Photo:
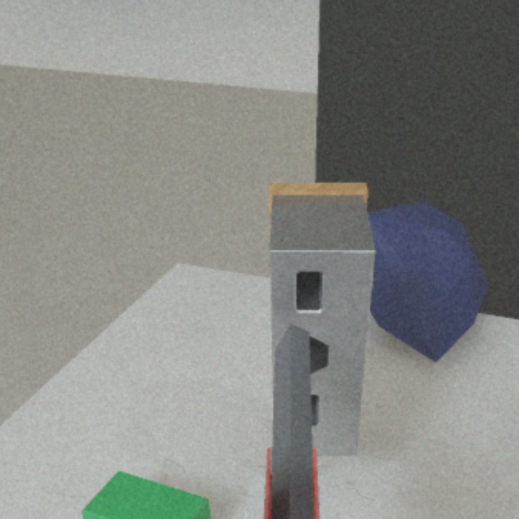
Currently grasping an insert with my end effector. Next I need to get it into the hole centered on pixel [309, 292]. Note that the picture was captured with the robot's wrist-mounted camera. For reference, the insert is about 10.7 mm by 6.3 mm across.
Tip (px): (291, 341)
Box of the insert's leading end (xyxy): [274, 323, 309, 357]
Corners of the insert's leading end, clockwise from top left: (290, 323), (309, 331), (293, 357), (274, 350)
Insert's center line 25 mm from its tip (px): (291, 398)
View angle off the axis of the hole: 27°
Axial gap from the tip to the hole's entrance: 12 mm
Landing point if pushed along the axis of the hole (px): (291, 319)
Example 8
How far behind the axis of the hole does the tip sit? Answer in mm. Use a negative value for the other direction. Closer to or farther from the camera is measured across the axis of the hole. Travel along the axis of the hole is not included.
9
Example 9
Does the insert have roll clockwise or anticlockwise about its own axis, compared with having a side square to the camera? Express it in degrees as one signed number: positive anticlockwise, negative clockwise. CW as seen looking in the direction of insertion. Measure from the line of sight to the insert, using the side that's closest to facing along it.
-26
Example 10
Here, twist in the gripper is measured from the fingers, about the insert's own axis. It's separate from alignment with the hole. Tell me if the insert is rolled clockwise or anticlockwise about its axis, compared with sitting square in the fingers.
Clockwise
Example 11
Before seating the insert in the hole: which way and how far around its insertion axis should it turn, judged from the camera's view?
counterclockwise 27°
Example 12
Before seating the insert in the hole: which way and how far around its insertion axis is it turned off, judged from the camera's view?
clockwise 27°
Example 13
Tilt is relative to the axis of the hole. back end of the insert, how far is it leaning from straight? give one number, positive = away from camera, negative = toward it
+6°
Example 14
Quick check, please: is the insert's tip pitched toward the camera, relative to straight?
Yes
